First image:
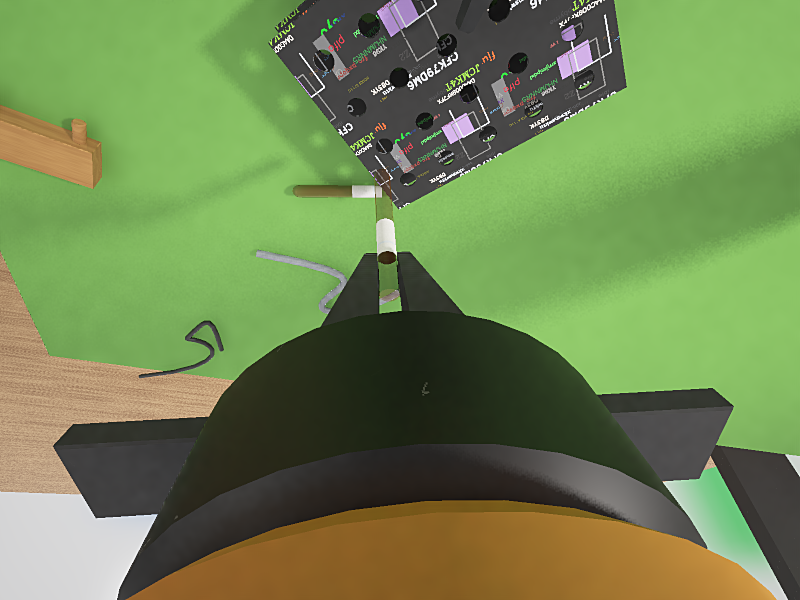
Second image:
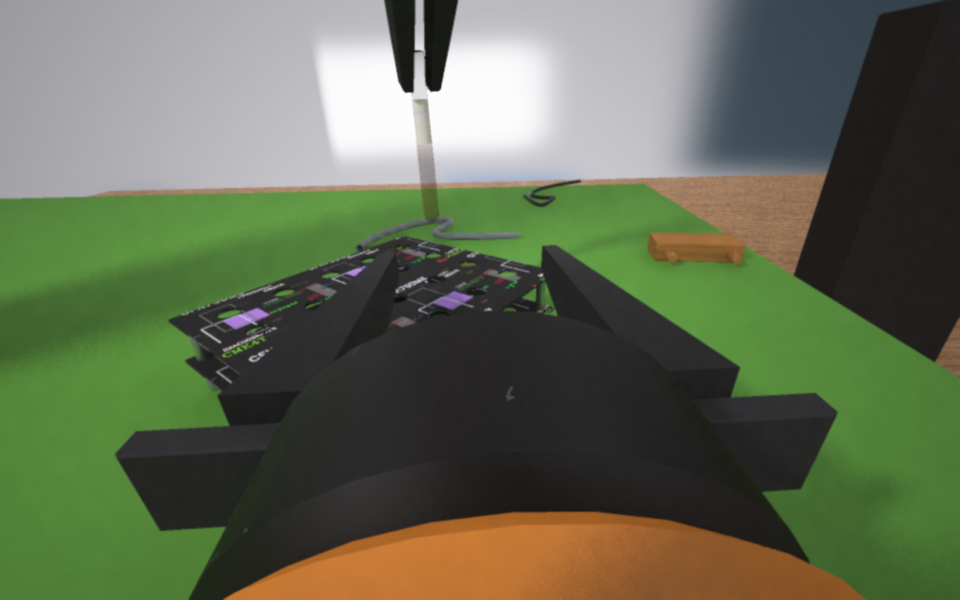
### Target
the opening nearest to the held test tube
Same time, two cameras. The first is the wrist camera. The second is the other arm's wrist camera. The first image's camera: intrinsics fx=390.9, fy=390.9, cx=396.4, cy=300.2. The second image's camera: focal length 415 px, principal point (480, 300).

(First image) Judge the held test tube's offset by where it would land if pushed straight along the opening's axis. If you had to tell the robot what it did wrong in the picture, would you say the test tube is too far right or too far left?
I'd say it's too far left.
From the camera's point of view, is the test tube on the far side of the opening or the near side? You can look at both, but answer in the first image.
The far side
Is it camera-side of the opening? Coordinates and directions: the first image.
No.
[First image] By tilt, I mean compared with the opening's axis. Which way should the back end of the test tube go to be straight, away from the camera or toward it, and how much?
Toward the camera, 2 degrees.
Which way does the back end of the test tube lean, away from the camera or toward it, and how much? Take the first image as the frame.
Away from the camera, 2 degrees.
